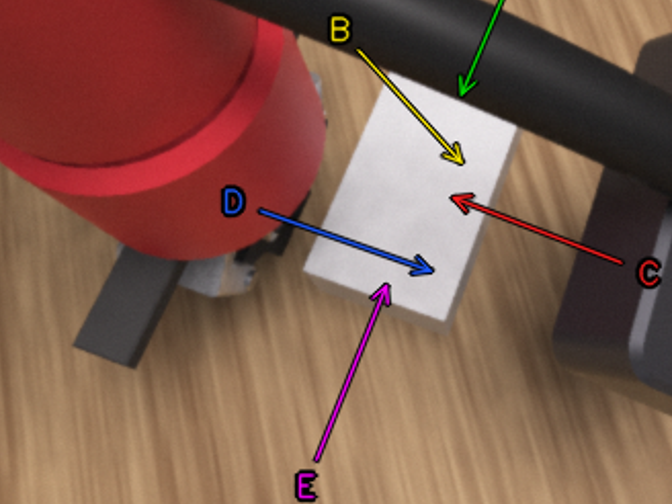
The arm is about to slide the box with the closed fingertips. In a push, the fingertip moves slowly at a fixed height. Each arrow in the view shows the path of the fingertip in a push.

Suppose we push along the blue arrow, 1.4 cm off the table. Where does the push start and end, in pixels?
From (260, 211) to (430, 270)

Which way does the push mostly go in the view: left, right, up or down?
right

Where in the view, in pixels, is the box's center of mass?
(424, 189)

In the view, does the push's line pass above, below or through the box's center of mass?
Below it

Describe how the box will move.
It slides, and turns counterclockwise by about 40° (seen from above).
